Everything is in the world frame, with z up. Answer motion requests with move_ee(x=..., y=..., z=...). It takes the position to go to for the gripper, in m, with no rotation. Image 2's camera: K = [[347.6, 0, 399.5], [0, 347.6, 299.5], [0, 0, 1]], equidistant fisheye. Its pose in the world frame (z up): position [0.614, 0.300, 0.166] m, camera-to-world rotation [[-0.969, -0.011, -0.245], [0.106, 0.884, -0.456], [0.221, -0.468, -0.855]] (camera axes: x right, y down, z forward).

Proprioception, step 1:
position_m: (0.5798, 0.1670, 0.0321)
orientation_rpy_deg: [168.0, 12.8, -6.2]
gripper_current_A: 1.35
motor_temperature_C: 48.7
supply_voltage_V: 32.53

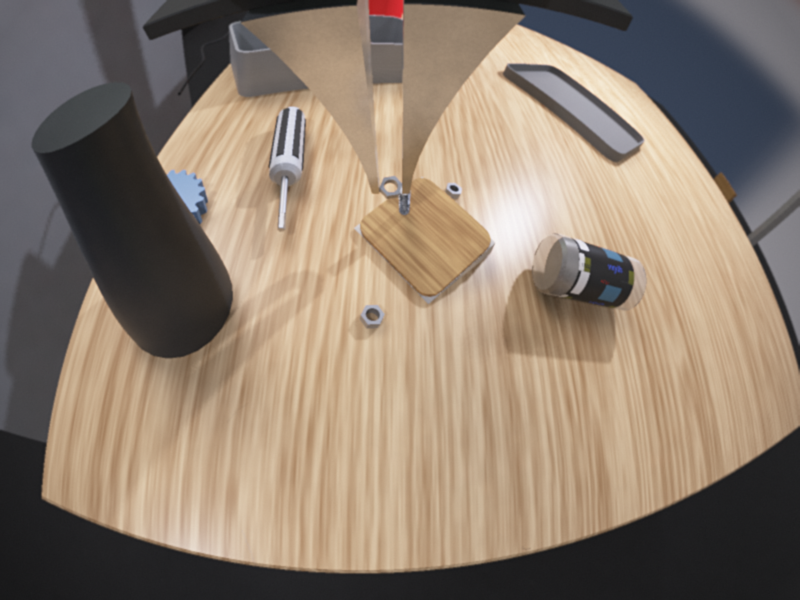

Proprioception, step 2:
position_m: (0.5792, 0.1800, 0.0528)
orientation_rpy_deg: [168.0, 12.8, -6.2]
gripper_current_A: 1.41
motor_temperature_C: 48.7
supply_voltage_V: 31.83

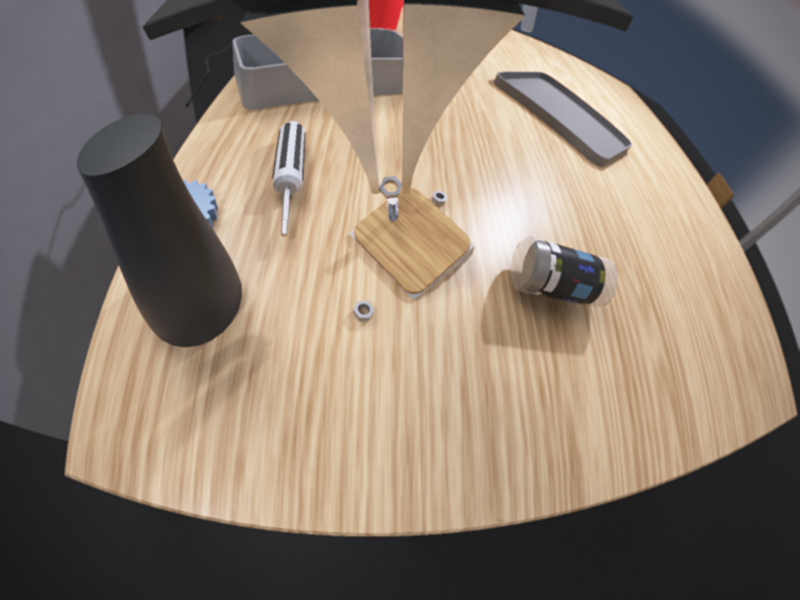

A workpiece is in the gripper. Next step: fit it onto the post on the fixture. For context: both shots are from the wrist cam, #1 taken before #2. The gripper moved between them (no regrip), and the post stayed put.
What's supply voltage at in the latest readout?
31.83 V
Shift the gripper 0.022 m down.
move_ee(x=0.5792, y=0.1800, z=0.0308)
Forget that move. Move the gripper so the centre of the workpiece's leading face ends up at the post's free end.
move_ee(x=0.5723, y=0.1661, z=0.0315)
